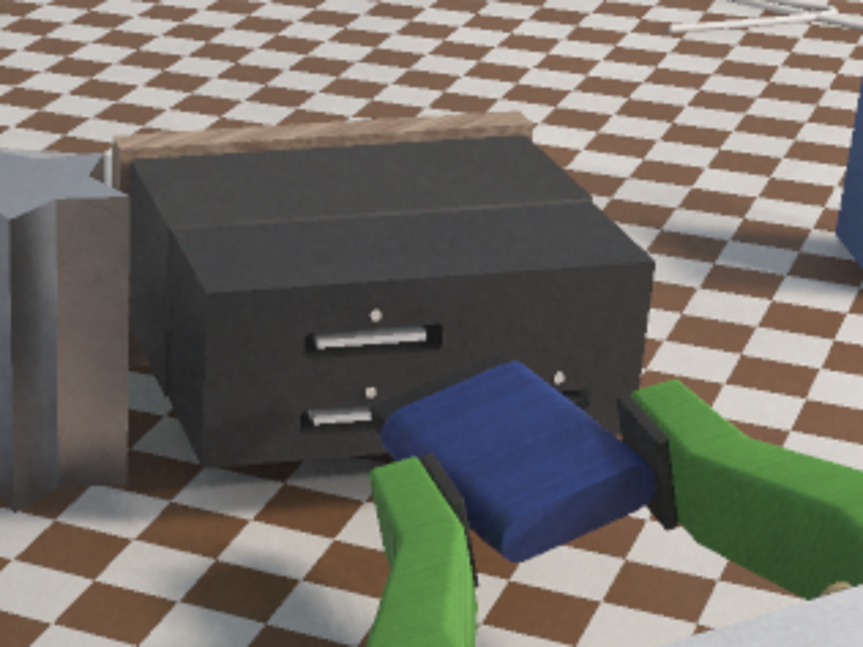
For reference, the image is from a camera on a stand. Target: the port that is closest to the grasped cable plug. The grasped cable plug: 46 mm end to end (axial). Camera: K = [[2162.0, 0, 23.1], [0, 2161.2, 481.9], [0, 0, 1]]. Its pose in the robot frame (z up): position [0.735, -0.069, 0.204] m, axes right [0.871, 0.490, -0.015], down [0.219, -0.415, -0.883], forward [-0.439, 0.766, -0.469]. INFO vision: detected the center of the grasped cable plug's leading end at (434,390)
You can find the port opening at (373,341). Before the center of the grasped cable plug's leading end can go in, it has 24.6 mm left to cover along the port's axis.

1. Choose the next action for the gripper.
Tilt the grasped cable plug's back end 13° to the left, pivoting on its tip. Twist it 14° clockwise, as seen from its back end. Shift the grasped cable plug 3.9 mm to the left and 1.2 mm toward the bottom of the picture. Then push it straight in.
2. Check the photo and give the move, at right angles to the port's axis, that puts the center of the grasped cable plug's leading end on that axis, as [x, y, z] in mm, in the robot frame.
[-3.1, -2.4, -1.2]
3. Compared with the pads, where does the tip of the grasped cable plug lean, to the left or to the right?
left
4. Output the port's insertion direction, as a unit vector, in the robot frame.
[-0.61, 0.79, 0.00]
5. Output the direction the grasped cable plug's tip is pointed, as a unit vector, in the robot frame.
[-0.77, 0.64, 0.04]
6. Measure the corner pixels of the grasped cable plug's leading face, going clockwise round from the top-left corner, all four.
(368,406), (497,351), (500,374), (371,430)
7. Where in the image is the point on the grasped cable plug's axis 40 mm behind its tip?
(560,496)
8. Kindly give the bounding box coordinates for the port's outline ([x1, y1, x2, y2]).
[303, 323, 443, 360]
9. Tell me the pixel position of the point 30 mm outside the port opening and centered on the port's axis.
(422,411)
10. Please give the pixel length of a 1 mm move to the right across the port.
5.2
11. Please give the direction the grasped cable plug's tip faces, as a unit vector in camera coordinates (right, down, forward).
[-0.36, -0.47, 0.81]
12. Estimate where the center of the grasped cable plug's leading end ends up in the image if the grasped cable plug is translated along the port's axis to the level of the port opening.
(394,334)
